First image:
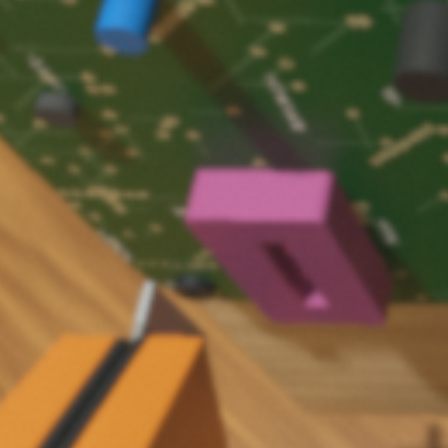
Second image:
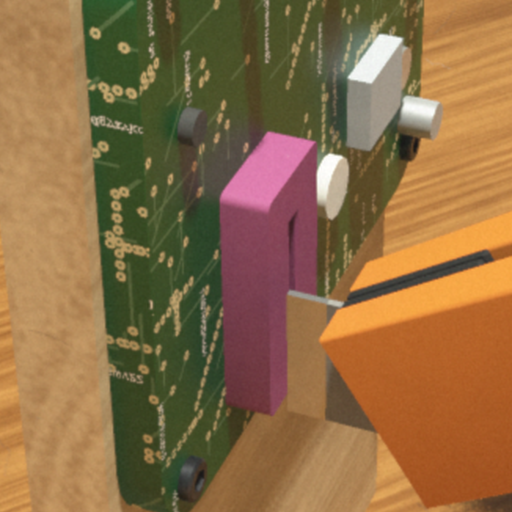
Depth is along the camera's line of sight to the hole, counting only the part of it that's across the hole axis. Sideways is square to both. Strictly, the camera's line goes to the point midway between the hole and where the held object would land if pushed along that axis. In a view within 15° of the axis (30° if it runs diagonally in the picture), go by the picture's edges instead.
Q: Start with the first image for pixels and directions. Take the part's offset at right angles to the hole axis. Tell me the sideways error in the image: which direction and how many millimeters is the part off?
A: Left, 10.0 mm
